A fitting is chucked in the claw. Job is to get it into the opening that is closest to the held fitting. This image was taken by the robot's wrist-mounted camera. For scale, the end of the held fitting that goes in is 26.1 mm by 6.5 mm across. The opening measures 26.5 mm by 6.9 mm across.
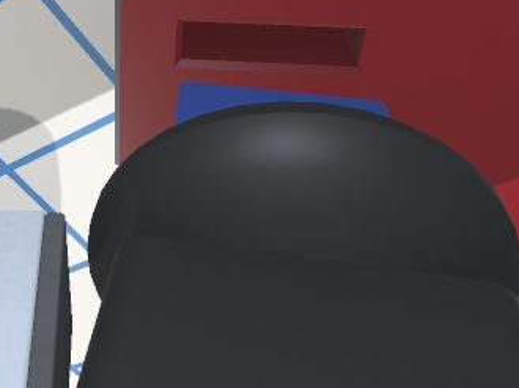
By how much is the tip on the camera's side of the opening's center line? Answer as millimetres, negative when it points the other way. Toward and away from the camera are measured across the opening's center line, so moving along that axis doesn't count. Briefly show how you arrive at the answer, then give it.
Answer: Tip at [277, 110], opening at [272, 47]
Gap along the axis ≈ 12.5 mm
Pushed straight in, it lands at [265, 54]
Its miss has a component of 5.4 px away from the camera
Scale that way ≈ 5.46 px/mm
Offset = 5.4 / 5.46 = 1.0 mm
Answer: -1.0
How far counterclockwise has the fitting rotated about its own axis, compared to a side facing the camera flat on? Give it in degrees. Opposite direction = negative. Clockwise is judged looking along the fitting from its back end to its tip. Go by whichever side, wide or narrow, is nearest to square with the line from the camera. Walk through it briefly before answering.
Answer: Across its tip, its midline runs from [183, 100] to [374, 120]
Square to the camera, that would run from [184, 114] to [376, 105]
So it's rolled about 11° clockwise
Answer: -11
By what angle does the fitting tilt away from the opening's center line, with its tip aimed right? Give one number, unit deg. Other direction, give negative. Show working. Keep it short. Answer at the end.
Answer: Tip at [277, 110]
30 mm back along its center line: [293, 303]
If it were straight, that would be at [320, 318]
The difference has a component of 22.8 px left
At about 10.91 px/mm, that's 22.8 / 10.91 = 2.1 mm
Its back end leans asin(2.1 / 30) = 4° that way, so its tip points right
Answer: 4
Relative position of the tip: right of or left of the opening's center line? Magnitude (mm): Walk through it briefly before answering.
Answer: Tip at [277, 110], opening at [272, 47]
Gap along the axis ≈ 12.5 mm
Pushed straight in, it lands at [265, 54]
Its miss has a component of 7.8 px left
Scale that way ≈ 6.9 px/mm
Offset = 7.8 / 6.9 = 1.1 mm
Answer: 1.1 mm left
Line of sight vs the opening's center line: 36 degrees
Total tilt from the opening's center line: 6 degrees
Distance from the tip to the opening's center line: 1.5 mm
